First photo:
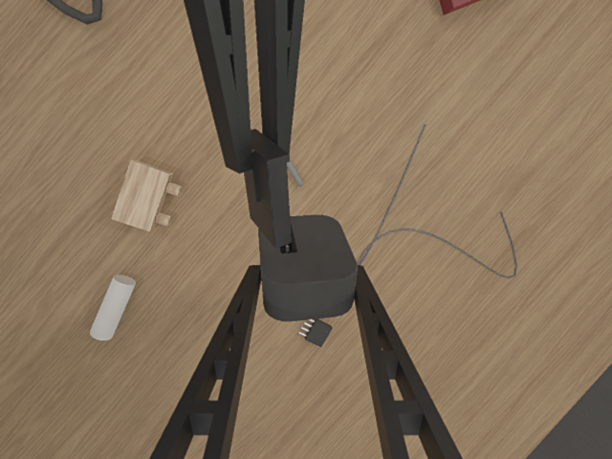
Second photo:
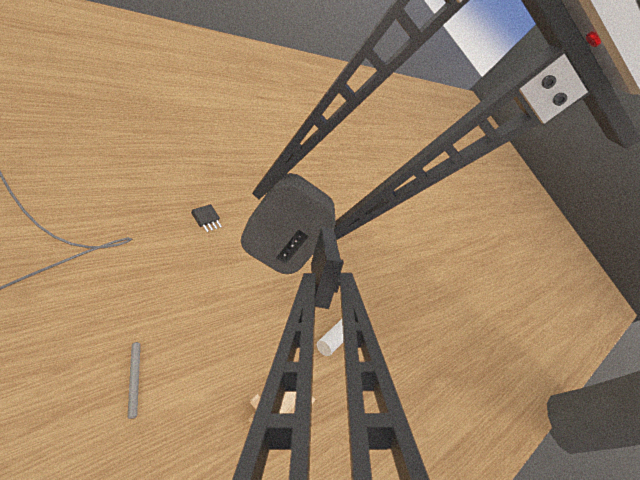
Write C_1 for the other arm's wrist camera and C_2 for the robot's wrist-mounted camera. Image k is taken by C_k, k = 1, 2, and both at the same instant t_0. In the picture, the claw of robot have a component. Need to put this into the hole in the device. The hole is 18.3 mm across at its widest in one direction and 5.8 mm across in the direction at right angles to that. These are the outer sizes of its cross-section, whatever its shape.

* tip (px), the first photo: (270, 229)
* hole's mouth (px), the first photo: (286, 237)
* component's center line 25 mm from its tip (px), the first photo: (262, 153)
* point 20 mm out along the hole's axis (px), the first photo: (285, 187)
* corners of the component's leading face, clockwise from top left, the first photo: (249, 218), (265, 212), (292, 242), (275, 249)
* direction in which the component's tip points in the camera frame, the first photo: [0.02, 0.79, 0.61]
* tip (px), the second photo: (322, 247)
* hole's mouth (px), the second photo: (292, 247)
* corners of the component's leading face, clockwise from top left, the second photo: (321, 226), (334, 228), (323, 266), (310, 264)
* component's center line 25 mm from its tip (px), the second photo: (327, 280)
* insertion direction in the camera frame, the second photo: [0.01, -0.47, 0.88]
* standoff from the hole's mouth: 13 mm
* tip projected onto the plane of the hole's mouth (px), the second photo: (322, 232)
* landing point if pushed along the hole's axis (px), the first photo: (271, 264)

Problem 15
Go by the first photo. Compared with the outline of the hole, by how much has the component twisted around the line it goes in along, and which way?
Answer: Anticlockwise, 22.2°.

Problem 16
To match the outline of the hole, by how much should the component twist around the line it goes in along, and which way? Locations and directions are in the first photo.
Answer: Clockwise, 22.2°.

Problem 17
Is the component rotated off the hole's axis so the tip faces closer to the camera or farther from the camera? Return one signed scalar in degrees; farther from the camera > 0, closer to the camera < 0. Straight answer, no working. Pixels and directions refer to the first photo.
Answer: 3.8

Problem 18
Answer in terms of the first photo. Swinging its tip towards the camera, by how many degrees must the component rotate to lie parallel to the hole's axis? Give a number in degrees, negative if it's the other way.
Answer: 3.8

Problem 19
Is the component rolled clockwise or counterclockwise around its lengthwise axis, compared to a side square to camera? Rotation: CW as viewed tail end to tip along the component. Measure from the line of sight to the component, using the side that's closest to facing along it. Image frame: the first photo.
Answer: counterclockwise

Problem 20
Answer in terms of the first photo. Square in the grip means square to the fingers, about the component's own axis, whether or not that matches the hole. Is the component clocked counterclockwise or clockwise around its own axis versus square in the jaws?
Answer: clockwise

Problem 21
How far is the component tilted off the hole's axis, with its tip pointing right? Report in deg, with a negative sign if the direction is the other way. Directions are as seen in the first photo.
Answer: 2.6

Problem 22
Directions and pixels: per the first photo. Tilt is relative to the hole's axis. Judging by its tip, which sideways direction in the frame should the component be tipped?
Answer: Left

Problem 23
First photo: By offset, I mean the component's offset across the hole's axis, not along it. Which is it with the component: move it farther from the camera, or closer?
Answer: Move it farther from the camera, 15 mm.

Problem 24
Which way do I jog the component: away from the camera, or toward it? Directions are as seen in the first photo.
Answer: away
